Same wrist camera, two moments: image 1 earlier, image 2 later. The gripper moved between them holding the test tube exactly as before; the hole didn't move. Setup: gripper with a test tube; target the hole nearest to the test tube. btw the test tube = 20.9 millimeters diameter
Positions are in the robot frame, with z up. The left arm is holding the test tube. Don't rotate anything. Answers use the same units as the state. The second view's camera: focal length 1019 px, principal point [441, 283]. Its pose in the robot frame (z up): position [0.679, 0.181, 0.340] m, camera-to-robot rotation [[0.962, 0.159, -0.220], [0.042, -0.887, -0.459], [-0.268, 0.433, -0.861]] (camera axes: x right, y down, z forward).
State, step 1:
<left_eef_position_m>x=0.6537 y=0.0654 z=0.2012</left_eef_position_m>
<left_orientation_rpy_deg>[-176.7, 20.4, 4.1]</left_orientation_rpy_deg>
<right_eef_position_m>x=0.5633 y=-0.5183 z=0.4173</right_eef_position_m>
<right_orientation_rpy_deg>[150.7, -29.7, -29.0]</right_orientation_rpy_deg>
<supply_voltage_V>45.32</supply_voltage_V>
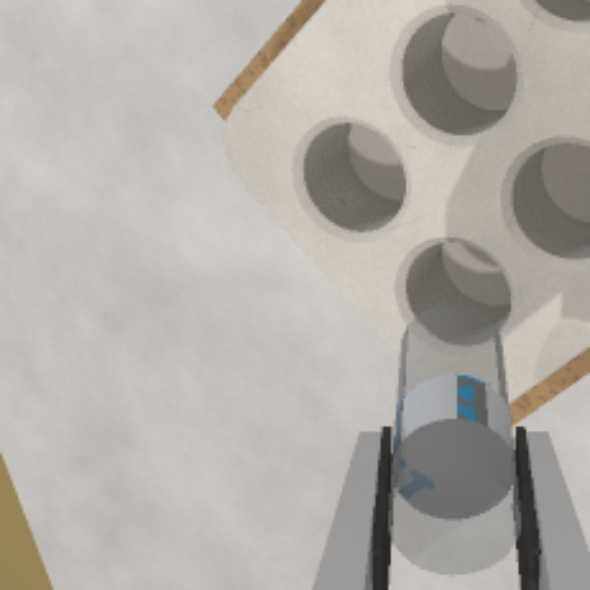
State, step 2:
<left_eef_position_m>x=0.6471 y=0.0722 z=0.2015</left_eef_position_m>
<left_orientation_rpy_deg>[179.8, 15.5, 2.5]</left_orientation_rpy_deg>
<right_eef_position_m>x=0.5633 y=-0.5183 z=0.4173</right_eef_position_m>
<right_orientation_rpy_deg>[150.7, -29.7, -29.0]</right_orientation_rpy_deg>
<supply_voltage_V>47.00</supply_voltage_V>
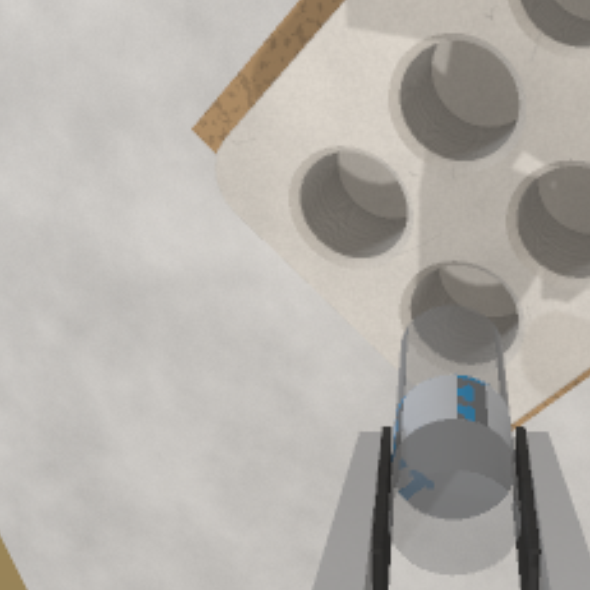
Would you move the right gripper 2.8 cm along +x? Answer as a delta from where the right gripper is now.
x=0.0280 y=0.0000 z=0.0000
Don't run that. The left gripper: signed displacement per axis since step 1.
x=-0.0066 y=0.0068 z=0.0003
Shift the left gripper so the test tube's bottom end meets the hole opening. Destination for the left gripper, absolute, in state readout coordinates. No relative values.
x=0.6462 y=0.0722 z=0.1897
